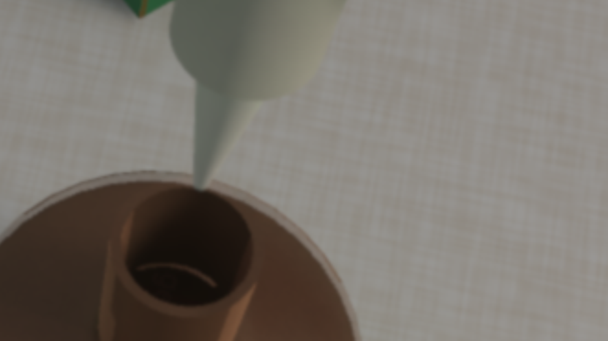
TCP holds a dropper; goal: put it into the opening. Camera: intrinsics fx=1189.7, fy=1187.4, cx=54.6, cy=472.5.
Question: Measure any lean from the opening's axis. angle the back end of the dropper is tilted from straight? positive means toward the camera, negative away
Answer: -4°

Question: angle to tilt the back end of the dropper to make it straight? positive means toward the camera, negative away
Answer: +4°

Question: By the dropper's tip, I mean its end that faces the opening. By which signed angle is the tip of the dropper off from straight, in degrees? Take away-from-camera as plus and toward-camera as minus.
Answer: -4°

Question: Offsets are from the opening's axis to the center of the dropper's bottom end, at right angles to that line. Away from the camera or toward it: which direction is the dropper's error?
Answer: Away from the camera.

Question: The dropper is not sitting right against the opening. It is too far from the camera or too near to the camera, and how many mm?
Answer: Too far from the camera, by 2.0 mm.

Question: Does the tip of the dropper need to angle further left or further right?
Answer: Further right

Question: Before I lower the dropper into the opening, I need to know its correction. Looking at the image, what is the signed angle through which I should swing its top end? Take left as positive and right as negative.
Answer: 2°

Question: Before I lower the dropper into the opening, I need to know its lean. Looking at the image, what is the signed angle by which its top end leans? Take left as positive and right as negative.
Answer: -2°
